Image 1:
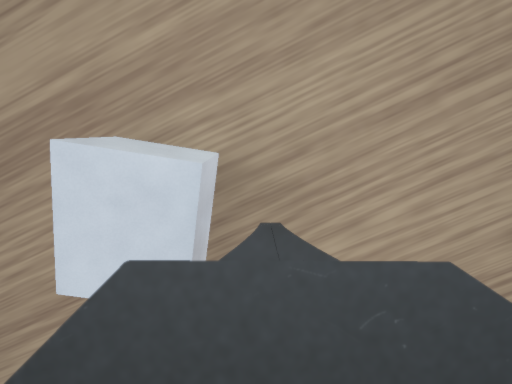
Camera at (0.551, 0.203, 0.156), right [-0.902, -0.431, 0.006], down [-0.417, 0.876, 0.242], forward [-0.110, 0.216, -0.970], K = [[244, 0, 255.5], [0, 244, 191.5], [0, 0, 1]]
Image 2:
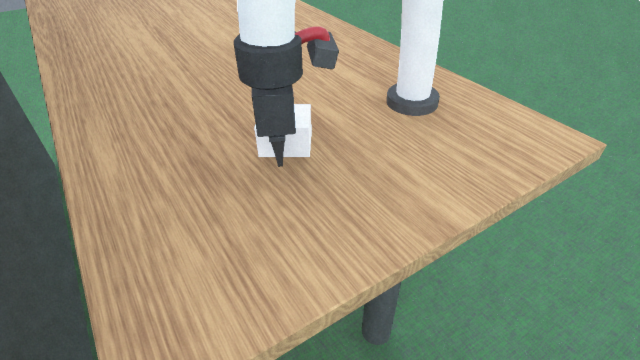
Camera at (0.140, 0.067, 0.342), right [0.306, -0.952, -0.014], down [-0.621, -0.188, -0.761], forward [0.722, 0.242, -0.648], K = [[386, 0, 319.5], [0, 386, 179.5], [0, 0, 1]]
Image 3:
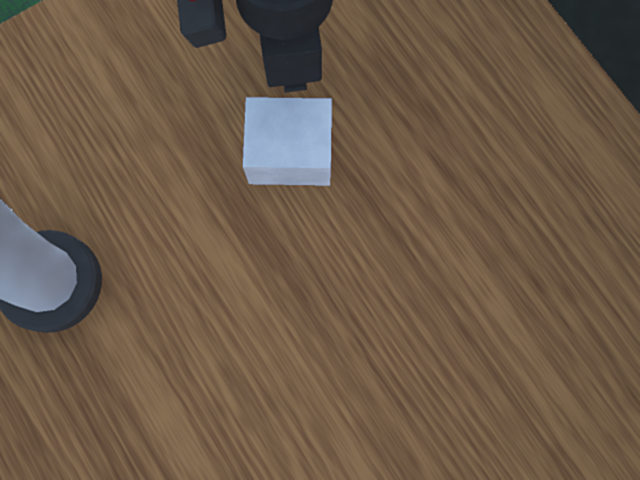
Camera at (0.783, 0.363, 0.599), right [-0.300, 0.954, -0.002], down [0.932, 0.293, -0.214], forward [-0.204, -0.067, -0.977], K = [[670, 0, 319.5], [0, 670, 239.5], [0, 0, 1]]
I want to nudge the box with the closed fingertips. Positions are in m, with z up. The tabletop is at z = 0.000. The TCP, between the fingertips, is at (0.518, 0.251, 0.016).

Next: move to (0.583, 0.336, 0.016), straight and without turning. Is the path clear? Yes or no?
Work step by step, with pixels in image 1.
Path of the gripper's tip: (270, 227) to (123, 297)
Height above the table: 0.016 m to 0.016 m
After 0.028 m, a finger hits the box at (190, 267).
Answer: No

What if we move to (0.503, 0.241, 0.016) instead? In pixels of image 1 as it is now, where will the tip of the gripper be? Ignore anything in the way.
(299, 223)
